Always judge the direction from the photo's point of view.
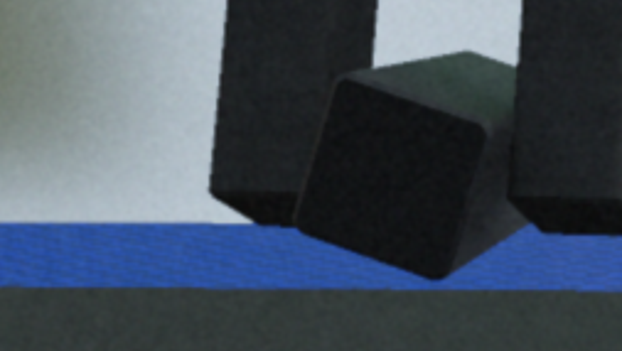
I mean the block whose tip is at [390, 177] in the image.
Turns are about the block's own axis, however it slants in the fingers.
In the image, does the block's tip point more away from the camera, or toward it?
toward
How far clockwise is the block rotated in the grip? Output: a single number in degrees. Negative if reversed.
18
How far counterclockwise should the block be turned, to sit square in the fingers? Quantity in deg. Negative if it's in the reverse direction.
18
